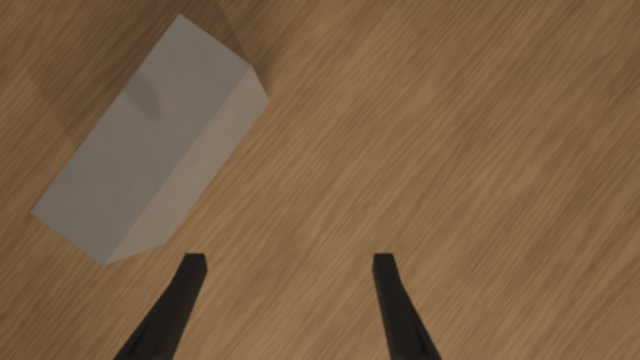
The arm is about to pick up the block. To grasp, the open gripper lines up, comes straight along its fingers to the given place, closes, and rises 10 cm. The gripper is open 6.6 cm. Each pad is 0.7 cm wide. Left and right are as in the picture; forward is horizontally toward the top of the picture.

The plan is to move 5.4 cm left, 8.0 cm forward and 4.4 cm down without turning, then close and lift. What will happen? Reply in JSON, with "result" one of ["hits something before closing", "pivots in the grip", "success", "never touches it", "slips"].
{"result": "never touches it"}

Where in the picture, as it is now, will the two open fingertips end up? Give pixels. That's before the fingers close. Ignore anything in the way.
[133, 94] and [257, 95]

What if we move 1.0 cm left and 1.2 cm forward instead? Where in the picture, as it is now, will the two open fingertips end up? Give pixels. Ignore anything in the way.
[182, 232] and [347, 232]

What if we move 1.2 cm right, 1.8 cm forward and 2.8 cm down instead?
[252, 211] and [387, 212]
